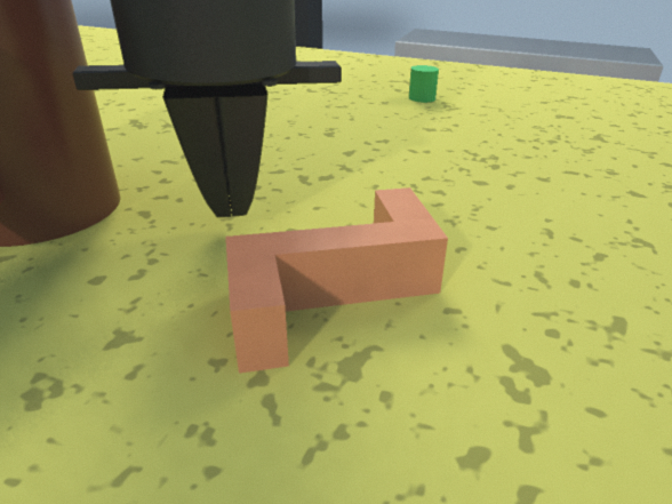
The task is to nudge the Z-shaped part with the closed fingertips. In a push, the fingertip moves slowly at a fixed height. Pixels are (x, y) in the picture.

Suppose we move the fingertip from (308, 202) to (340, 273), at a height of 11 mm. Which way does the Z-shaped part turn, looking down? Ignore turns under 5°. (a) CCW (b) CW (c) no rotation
c
